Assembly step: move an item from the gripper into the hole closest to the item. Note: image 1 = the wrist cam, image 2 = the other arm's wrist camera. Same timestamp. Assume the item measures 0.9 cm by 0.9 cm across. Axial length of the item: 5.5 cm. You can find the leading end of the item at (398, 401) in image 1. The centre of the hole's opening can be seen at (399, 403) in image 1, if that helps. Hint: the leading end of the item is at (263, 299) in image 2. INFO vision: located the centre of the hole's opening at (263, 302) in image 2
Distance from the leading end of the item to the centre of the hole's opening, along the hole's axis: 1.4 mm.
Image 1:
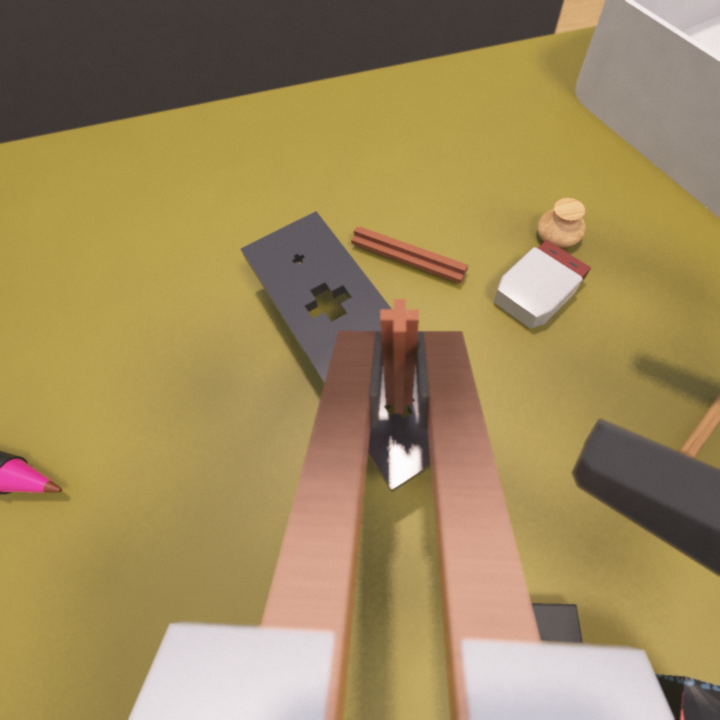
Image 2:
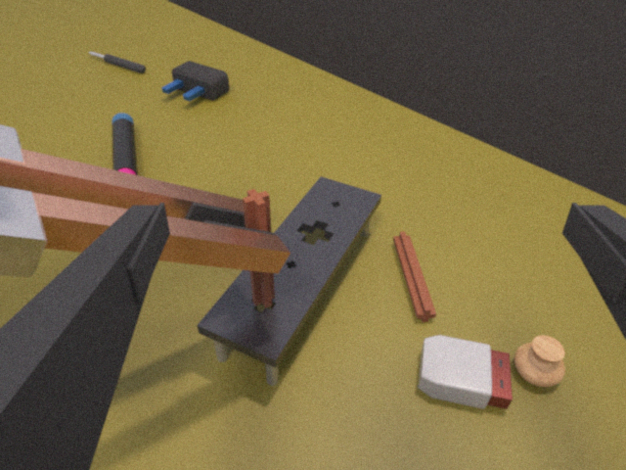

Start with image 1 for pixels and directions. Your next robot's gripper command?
Turn the item 33.6 deg counterclockwise, as seen from its top. Then slide it straight in.
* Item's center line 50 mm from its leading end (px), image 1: (399, 325)
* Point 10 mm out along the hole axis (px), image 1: (399, 392)
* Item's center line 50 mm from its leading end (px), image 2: (256, 207)
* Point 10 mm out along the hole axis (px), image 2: (262, 286)
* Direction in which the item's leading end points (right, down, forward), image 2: [-0.02, 0.74, 0.67]
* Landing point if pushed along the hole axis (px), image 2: (264, 301)
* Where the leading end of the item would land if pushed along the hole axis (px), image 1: (398, 402)
